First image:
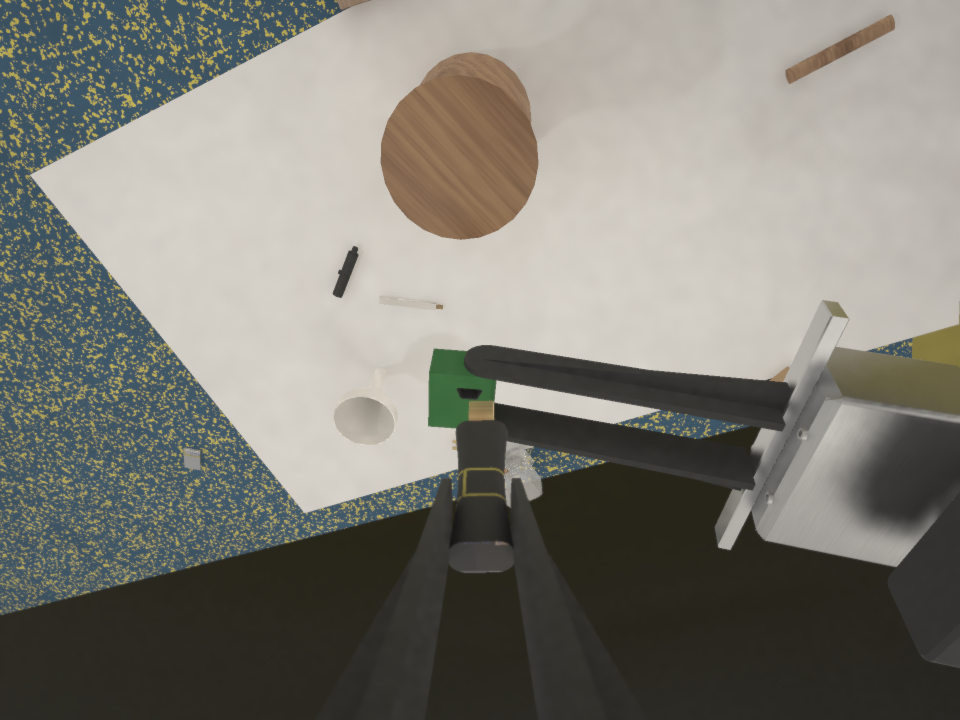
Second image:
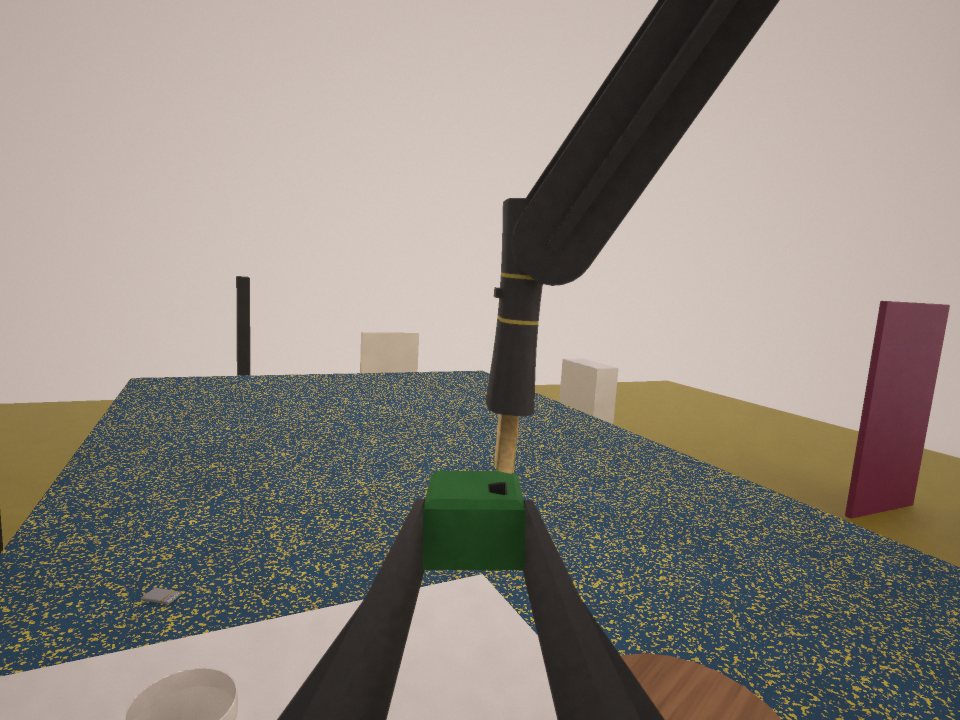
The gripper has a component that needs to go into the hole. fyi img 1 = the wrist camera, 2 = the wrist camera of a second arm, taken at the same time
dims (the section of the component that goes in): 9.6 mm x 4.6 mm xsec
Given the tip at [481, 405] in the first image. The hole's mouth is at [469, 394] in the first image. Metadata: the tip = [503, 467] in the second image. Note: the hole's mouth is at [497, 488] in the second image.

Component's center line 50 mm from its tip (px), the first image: [481, 498]
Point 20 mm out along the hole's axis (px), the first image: [466, 427]
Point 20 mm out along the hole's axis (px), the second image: [498, 421]
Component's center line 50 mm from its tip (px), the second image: [520, 289]
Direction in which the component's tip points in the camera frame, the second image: [-0.08, 0.98, 0.18]
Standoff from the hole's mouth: 8.2 mm
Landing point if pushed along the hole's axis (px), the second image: [502, 495]
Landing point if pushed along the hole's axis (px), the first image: [482, 392]

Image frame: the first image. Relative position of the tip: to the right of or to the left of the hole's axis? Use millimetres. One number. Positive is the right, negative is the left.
5.2

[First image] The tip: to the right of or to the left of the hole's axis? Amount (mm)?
Right, 5.2 mm

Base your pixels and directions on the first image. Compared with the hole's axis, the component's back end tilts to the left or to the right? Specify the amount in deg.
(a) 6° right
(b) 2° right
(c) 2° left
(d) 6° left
b

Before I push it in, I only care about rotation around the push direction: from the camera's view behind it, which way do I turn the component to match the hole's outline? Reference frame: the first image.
Clockwise

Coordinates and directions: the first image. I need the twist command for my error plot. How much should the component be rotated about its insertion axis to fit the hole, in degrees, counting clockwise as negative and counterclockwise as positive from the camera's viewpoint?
-5°

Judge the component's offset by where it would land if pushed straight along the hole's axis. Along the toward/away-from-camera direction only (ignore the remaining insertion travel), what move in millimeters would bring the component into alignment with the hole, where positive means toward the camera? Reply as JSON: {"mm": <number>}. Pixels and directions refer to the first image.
{"mm": -1.3}

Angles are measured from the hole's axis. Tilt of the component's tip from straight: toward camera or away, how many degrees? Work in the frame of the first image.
Away, 4°
